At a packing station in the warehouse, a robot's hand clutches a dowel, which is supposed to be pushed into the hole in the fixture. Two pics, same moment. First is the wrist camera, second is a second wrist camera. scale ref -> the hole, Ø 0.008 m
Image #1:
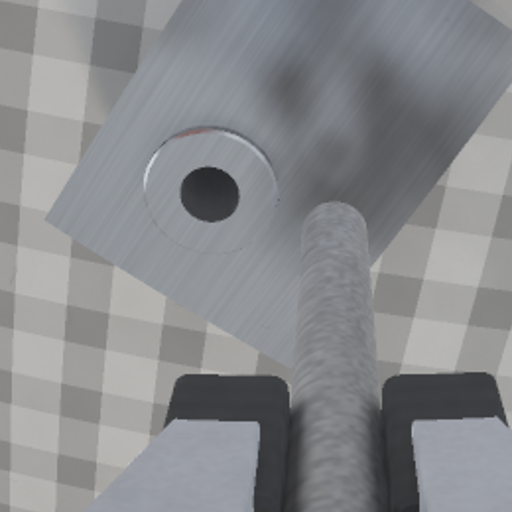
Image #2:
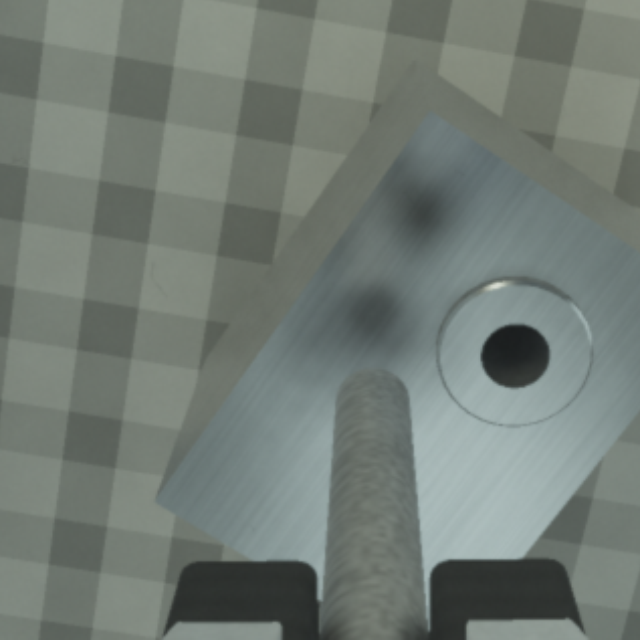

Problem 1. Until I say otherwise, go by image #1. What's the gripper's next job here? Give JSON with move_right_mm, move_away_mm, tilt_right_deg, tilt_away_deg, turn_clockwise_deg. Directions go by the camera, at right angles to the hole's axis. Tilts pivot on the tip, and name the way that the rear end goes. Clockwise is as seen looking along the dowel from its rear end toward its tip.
{"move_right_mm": -16.2, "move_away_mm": 2.8, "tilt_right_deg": 0, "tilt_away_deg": 0, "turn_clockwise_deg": 0}
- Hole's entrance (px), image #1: (209, 194)
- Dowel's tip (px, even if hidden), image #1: (334, 227)
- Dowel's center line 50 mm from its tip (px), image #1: (336, 503)
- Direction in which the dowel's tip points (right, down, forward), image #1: [-0.01, -0.23, 0.97]
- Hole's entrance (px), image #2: (515, 356)
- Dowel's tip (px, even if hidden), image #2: (372, 398)
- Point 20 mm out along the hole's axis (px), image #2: (542, 440)
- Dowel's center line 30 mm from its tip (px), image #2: (373, 569)
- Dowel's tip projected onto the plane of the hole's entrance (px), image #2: (372, 357)
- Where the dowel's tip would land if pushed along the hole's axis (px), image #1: (334, 194)
